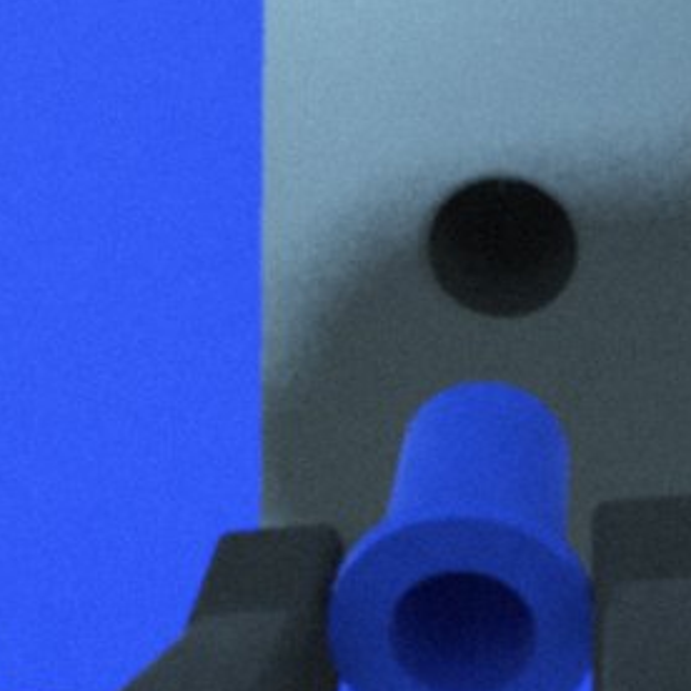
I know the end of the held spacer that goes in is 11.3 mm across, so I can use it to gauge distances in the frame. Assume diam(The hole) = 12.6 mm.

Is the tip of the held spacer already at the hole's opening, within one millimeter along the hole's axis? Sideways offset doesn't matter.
No
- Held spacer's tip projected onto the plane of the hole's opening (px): (504, 291)
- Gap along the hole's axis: 30 mm
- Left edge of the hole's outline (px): (426, 242)
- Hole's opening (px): (502, 252)
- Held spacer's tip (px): (486, 457)
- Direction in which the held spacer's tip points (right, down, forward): [-0.03, -0.43, 0.90]
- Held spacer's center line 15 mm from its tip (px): (471, 569)
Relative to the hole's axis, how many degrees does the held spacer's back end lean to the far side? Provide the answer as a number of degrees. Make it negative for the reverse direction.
-1
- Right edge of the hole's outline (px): (577, 261)
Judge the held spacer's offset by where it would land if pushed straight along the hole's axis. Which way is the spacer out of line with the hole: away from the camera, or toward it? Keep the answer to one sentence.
It is out of line away from the camera.
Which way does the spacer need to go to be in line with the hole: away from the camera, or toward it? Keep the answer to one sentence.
It needs to go toward the camera.
